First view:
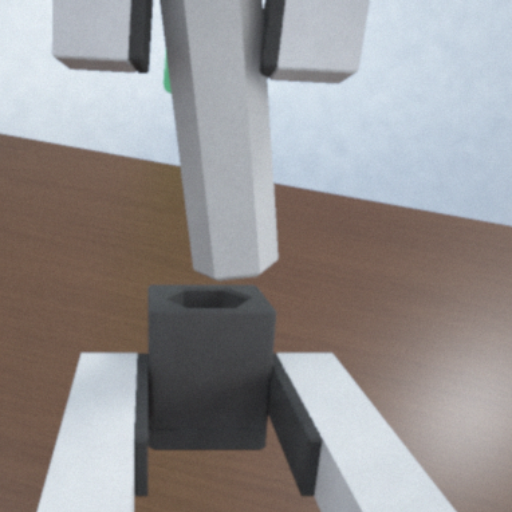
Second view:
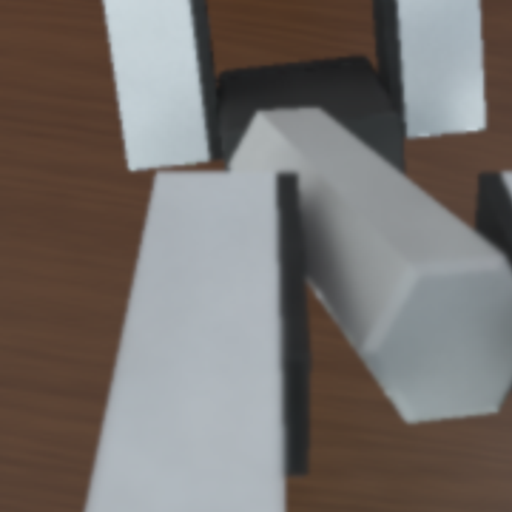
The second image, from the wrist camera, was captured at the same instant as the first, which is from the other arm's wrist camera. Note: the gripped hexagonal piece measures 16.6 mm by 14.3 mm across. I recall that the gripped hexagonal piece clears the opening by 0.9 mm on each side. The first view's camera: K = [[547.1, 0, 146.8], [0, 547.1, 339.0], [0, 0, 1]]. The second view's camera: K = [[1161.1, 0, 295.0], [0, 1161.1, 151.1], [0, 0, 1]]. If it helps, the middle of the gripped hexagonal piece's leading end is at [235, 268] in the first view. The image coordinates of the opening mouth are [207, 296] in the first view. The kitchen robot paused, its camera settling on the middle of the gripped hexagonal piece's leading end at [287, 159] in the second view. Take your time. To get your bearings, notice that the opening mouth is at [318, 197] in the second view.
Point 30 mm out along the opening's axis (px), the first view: [212, 152]
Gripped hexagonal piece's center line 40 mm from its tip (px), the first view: [214, 41]
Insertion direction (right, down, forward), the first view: [0.00, 0.94, 0.33]
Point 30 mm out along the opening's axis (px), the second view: [344, 291]
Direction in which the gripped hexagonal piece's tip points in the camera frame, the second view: [-0.23, -0.23, 0.94]
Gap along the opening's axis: 0.0085 m
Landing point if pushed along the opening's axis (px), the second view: [282, 138]
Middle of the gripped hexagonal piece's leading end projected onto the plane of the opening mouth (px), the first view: [233, 309]
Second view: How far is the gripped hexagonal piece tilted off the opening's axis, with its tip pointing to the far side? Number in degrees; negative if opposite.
4
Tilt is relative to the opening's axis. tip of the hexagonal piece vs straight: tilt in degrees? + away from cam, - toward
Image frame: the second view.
+4°
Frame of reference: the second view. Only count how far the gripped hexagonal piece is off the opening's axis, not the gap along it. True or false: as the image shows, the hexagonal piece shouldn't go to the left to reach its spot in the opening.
True
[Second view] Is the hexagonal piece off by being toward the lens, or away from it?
Toward the lens, 10.2 mm.
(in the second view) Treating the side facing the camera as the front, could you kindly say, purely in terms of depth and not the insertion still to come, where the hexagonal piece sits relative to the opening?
In front of it
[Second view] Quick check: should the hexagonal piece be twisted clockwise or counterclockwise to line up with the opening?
counterclockwise
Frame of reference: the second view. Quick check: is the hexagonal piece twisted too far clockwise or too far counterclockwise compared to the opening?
clockwise
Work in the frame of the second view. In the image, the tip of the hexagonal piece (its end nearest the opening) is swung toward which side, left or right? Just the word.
left
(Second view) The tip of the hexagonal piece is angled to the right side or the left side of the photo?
It is angled to the left side.
